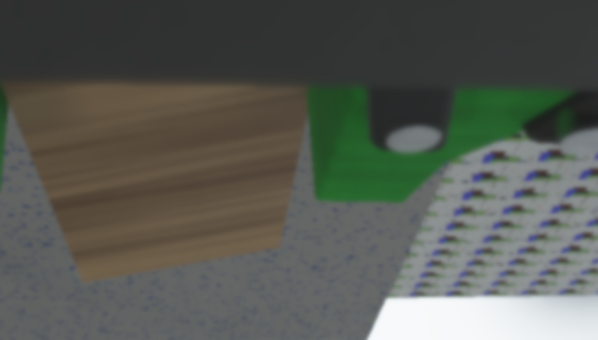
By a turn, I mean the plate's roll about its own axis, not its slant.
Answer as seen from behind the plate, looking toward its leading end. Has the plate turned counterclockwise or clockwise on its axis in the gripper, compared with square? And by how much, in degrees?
counterclockwise, 10°
